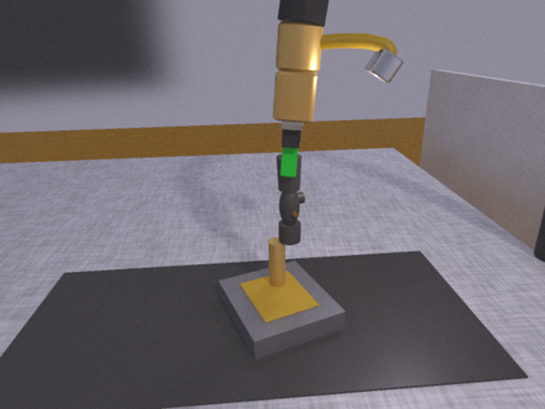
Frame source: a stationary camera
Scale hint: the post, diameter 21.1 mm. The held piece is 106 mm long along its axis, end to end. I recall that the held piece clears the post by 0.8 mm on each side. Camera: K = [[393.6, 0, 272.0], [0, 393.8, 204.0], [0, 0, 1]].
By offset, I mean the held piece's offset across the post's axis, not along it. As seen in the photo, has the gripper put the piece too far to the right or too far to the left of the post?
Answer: It has put it too far to the right.
